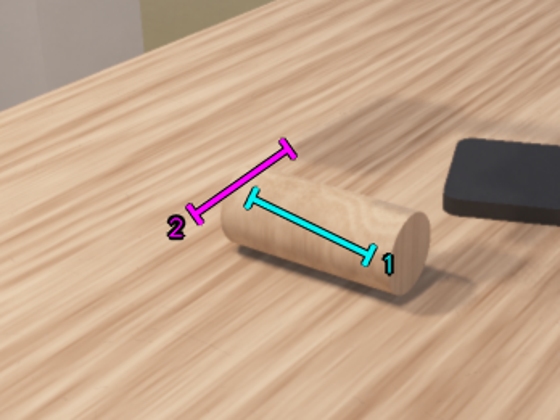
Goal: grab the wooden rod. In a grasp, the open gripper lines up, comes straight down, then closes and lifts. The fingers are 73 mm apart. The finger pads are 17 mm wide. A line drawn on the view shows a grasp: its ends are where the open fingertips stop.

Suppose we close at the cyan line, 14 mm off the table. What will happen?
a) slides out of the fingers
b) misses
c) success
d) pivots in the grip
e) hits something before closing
e
